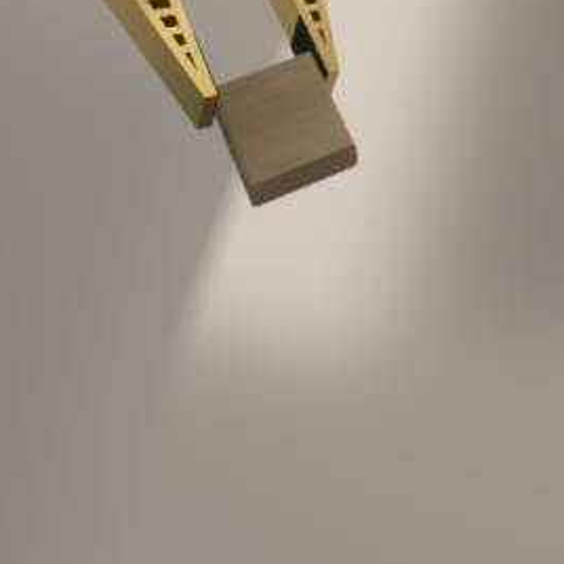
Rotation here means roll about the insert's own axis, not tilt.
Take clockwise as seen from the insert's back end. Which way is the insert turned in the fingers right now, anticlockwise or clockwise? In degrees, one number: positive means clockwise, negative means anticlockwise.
16.6
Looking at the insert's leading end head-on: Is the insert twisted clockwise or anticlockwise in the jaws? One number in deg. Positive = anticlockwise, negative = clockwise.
16.6
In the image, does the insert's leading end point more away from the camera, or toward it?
toward
